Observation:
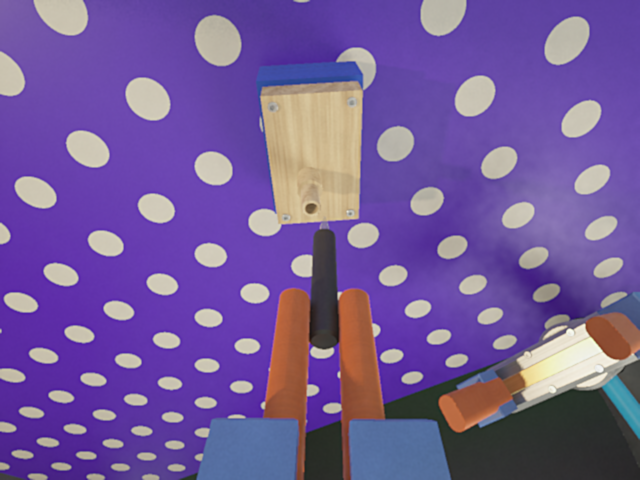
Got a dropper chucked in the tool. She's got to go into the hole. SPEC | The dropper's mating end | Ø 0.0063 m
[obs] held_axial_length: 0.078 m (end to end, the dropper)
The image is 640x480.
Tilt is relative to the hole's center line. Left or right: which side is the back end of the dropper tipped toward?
Left
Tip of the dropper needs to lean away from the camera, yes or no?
No
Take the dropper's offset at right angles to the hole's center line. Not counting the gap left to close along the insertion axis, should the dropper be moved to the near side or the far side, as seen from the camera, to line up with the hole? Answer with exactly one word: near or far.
near
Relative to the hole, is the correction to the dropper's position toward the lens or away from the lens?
Toward the lens
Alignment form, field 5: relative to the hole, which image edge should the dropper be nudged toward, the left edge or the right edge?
Left edge
